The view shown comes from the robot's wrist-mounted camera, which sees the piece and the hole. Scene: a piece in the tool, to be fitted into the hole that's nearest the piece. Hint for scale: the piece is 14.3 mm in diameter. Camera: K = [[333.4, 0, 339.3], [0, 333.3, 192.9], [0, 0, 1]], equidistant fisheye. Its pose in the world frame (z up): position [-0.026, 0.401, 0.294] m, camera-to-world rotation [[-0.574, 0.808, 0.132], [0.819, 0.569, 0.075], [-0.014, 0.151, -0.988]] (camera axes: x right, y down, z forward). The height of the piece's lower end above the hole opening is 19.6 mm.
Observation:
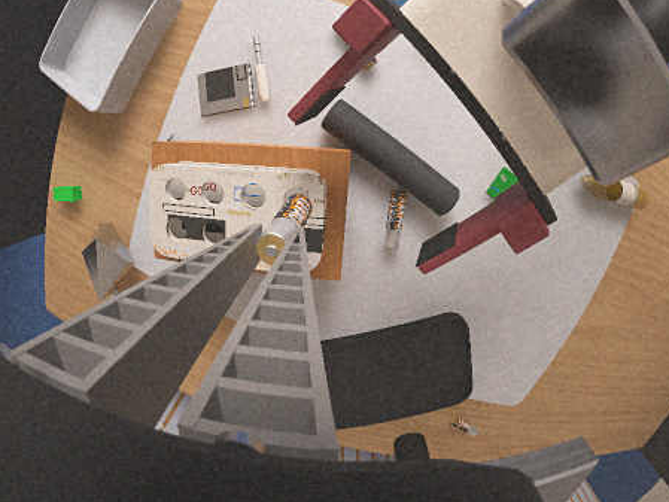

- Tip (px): (299, 206)
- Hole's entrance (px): (296, 199)
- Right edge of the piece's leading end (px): (312, 207)
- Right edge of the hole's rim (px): (309, 199)
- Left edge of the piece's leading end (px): (285, 206)
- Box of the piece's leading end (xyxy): [285, 193, 312, 219]
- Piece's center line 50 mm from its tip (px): (272, 250)
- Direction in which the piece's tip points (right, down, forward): [0.10, -0.30, 0.95]
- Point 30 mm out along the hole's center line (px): (288, 210)
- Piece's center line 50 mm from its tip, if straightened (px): (281, 231)
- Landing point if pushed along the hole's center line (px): (303, 200)
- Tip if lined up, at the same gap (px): (291, 206)
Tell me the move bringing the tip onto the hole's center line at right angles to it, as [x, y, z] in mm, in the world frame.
[2.2, -3.4, 0.0]
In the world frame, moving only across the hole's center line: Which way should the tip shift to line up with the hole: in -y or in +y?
-y
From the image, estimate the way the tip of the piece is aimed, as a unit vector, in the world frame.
[-0.17, -0.02, -0.98]
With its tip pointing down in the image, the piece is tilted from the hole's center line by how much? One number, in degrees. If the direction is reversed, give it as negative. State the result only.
-8.8
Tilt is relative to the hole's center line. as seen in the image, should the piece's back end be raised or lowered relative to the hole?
it should be raised.
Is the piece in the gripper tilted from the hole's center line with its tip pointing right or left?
Right
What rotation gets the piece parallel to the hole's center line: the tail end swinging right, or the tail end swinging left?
Right
